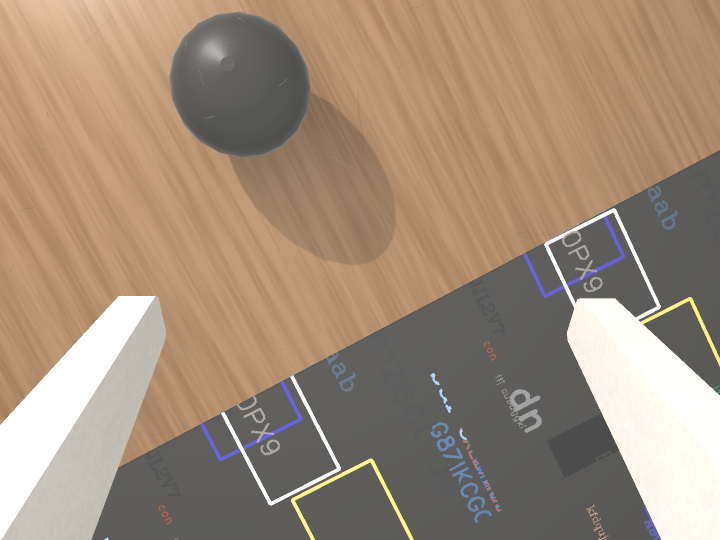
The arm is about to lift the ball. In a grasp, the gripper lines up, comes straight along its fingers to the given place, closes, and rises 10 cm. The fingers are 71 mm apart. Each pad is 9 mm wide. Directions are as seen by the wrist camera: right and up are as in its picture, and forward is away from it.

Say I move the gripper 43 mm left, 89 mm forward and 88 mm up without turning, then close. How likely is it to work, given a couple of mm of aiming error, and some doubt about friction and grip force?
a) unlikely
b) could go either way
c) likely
b

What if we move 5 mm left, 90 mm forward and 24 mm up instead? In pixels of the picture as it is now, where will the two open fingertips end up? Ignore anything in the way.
[247, 223] and [452, 225]
